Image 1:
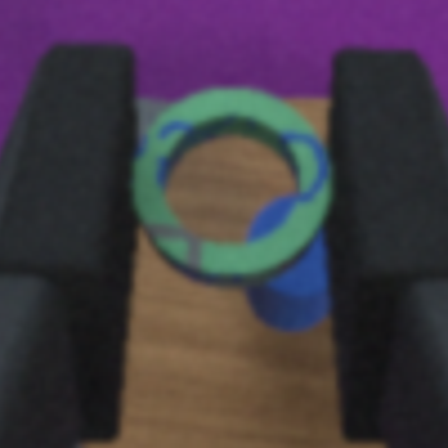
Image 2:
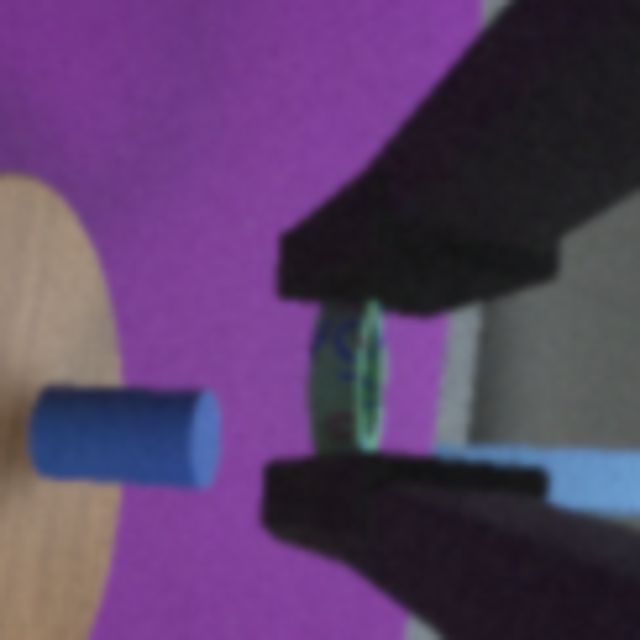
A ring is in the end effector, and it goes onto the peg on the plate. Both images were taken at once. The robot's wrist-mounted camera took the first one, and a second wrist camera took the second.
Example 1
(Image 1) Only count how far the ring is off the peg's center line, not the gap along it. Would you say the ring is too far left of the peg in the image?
Yes
